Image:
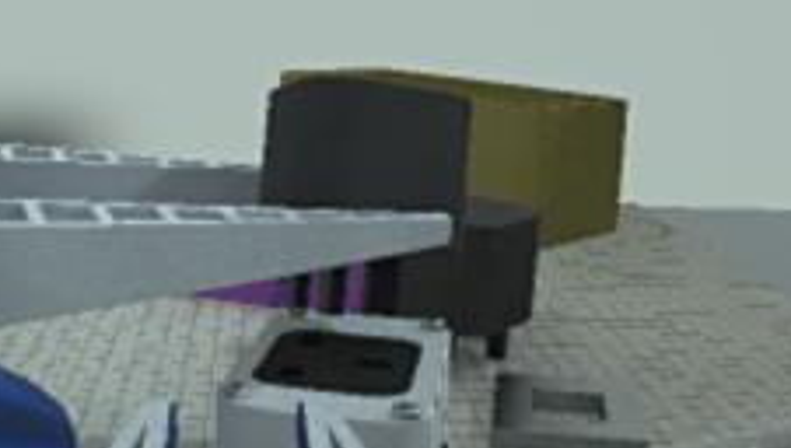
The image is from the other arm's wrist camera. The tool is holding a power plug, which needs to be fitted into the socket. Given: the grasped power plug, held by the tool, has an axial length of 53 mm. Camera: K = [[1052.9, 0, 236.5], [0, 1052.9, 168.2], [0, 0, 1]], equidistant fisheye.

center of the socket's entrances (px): (340, 360)
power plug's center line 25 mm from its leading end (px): (358, 211)
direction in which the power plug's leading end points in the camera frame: [-0.10, 0.99, -0.08]
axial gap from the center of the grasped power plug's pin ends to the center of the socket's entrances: 8.9 mm
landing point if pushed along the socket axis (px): (347, 349)
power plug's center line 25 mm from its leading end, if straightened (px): (354, 212)
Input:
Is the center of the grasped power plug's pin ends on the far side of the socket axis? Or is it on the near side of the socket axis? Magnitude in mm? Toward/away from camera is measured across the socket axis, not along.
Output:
Unclear from this view: somewhere between 5.0 mm to the far side and 15.0 mm to the far side. A closer look or another angle would help.
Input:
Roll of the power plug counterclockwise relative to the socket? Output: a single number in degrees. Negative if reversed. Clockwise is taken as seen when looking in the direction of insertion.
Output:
32
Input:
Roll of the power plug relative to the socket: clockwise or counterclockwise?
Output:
counterclockwise
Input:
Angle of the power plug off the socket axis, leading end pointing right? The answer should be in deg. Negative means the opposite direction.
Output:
-2
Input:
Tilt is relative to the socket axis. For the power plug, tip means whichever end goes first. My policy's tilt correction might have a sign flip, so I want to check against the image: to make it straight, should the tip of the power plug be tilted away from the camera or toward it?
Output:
The tip should be tilted away from the camera.
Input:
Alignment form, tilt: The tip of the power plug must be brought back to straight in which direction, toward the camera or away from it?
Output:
The tip must be brought back 15° away from the camera.
